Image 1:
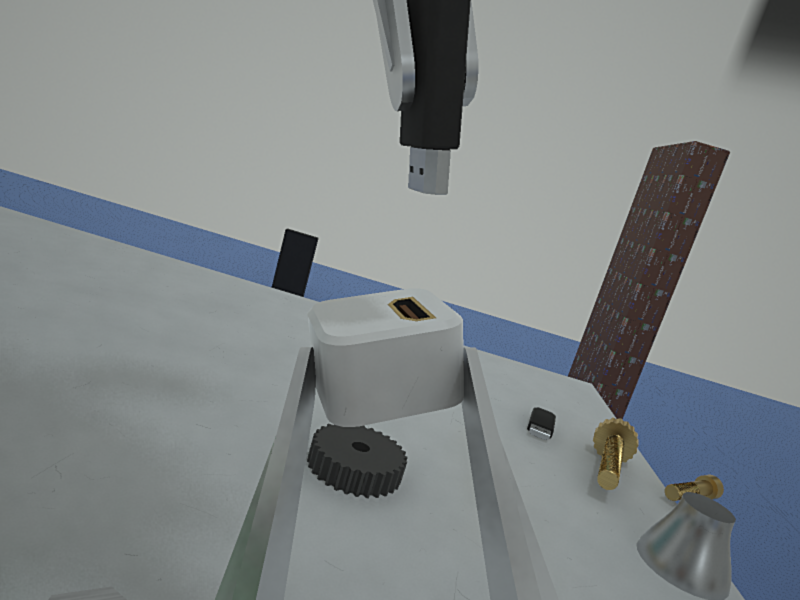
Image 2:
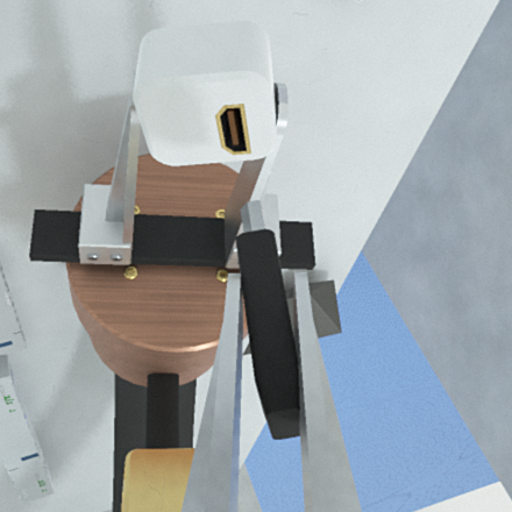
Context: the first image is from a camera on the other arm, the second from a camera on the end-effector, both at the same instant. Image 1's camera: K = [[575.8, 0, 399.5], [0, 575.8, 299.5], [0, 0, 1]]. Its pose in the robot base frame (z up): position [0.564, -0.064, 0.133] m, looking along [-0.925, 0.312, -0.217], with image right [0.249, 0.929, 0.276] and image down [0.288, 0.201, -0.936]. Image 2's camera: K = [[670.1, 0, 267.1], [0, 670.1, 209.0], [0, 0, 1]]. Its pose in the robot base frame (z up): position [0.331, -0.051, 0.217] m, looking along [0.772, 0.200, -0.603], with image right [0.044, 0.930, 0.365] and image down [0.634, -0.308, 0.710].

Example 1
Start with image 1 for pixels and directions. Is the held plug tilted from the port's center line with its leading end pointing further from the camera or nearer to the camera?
nearer
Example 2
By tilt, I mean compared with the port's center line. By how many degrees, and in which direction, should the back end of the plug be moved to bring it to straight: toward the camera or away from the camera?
2°, toward the camera
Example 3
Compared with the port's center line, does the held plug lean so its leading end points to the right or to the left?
left
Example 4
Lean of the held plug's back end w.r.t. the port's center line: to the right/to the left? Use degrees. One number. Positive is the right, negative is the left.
6
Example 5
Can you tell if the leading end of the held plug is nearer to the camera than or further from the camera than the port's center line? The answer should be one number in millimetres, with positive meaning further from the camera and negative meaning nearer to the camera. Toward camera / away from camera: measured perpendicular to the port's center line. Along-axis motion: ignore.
-0.8
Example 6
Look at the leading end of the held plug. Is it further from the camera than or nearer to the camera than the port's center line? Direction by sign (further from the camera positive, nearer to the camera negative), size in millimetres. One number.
-0.8
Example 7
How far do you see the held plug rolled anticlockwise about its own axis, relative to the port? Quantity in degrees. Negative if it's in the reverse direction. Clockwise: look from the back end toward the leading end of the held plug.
1
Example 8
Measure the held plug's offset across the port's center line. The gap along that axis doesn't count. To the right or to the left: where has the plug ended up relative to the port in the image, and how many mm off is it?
To the right, 4.8 mm
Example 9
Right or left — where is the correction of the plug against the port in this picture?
Left
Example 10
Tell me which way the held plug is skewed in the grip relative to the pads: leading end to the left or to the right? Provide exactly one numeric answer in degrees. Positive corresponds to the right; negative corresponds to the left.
-7
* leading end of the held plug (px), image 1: (425, 191)
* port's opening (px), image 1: (409, 309)
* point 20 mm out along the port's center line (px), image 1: (404, 222)
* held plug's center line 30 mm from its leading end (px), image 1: (434, 37)
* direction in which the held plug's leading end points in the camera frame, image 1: [-0.05, 0.96, 0.28]
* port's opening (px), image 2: (233, 130)
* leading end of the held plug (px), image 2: (253, 221)
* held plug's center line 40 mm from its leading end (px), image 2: (280, 391)
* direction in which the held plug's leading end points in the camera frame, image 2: [-0.14, -0.76, 0.64]
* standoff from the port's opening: 26.6 mm
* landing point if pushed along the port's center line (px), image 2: (251, 135)
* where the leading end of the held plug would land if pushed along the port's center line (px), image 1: (430, 309)
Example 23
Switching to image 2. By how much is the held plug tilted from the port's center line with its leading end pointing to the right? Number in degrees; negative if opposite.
-6
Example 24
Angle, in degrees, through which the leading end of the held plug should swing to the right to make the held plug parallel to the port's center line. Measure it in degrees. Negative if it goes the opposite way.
6
